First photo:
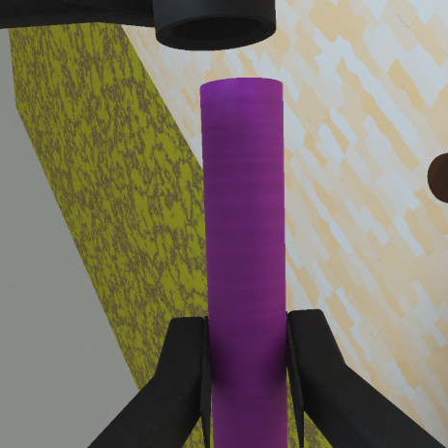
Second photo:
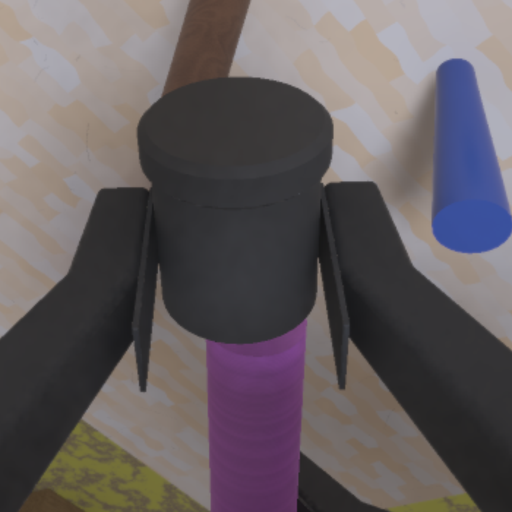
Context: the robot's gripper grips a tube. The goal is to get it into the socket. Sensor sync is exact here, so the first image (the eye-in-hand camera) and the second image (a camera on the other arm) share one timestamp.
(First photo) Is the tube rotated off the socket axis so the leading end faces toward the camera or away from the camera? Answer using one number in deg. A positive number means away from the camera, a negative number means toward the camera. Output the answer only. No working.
0.1

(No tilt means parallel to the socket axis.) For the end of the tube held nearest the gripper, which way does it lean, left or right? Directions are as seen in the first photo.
left

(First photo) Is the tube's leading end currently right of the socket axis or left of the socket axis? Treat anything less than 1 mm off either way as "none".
right

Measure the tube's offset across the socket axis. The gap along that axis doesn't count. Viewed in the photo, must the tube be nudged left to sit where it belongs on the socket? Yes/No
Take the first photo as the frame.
Yes
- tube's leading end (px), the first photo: (241,86)
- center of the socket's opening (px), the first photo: (216,34)
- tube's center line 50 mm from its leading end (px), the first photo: (246,301)
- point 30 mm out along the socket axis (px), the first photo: (225,170)
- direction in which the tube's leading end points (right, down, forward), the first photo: [-0.03, -0.99, -0.16]
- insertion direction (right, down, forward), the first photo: [-0.07, -0.98, -0.16]
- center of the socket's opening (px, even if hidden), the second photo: (238,287)
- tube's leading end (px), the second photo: (255,320)
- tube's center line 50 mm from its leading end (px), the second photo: (253,493)
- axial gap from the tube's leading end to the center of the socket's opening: 11.6 mm
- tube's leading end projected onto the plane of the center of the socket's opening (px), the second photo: (255,272)
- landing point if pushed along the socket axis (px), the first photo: (237,32)

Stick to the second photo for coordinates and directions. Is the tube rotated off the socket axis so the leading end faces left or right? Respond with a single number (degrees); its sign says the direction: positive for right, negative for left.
1.2
